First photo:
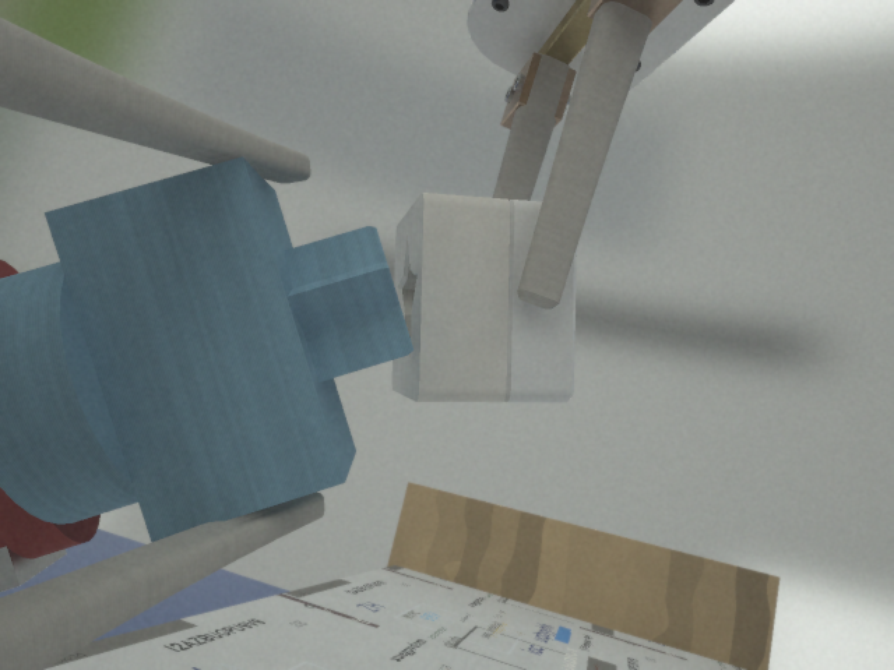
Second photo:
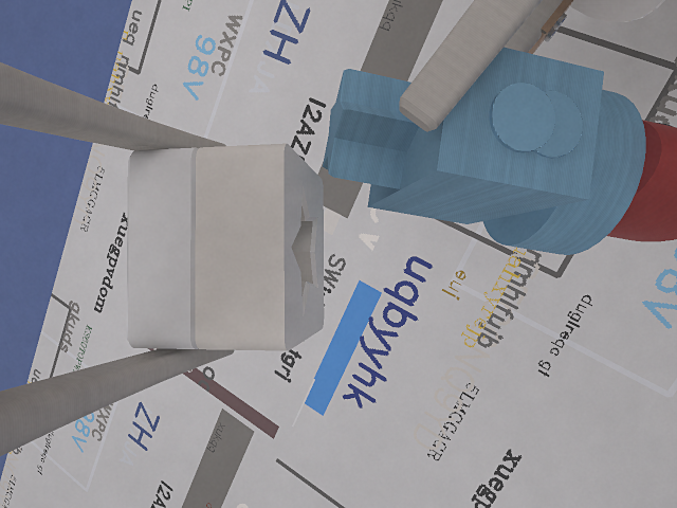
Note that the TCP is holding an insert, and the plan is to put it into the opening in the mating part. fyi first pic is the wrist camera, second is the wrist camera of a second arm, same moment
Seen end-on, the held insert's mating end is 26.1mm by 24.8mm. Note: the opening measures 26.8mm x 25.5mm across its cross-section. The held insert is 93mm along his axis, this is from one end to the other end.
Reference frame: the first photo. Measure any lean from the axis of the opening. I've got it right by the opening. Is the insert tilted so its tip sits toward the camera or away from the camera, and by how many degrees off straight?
Tip toward the camera, 8°

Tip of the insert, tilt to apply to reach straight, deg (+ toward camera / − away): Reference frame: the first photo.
-8°

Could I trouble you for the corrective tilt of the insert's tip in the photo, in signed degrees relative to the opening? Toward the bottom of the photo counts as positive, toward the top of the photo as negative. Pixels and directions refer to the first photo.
+19°

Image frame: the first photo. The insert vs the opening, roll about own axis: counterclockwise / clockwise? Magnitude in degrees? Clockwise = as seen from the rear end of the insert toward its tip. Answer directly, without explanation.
1° clockwise

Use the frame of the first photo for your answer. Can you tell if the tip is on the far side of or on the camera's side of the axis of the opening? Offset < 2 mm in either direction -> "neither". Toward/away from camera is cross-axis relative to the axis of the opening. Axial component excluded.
camera's side

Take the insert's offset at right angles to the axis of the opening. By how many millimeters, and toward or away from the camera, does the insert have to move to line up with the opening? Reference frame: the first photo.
30 mm away from the camera.

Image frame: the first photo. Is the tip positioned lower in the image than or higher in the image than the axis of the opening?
higher

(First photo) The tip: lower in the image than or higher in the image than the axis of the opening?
higher
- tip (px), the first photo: [396, 294]
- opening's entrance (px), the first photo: [405, 302]
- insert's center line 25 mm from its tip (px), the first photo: [266, 333]
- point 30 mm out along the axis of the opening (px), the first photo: [273, 297]
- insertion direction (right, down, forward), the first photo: [0.98, 0.03, 0.21]
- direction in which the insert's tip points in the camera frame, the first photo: [0.95, -0.29, 0.06]
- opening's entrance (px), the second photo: [307, 250]
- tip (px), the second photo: [333, 126]
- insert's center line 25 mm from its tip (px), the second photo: [430, 146]
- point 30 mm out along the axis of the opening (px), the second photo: [434, 248]
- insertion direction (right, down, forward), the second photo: [-0.99, 0.01, 0.15]
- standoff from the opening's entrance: 6 mm
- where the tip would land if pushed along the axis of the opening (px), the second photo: [307, 128]
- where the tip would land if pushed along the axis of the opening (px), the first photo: [429, 295]

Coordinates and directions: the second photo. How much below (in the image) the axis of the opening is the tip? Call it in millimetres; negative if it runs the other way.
-29

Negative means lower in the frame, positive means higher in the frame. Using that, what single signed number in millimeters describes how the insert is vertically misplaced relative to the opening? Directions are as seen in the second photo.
+29 mm
